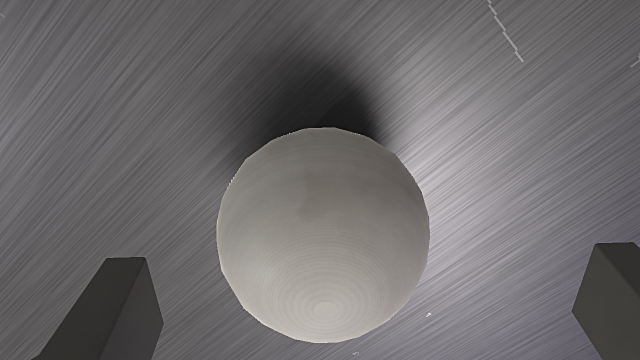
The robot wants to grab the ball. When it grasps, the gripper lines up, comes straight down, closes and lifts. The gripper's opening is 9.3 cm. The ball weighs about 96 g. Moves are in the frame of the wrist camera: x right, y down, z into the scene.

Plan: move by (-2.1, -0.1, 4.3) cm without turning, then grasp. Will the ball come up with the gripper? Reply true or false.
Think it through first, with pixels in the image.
Open fingertips: (135, 256) and (436, 247)
Their height above the table: 4.2 cm
Way in: clear.
The fingers overlap it by 2.5 cm from their tips.
Width at the pads: 6.4 cm
Once gripped, the pads press on it about 10° from head-on.
Weight: about 96 g
Center of mass: (323, 232), 0.1 cm horizontally from the middle of where it's gripped
The pads can hold that.
Answer: true

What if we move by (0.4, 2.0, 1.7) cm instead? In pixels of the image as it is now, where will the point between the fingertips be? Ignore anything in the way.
(378, 352)

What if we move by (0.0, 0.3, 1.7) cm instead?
(363, 281)

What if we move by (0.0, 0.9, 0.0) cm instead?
(368, 327)

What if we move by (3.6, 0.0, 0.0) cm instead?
(534, 286)

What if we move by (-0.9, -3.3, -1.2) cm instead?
(326, 128)

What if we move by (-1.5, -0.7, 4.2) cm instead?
(305, 233)

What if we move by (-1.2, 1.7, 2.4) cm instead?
(316, 329)
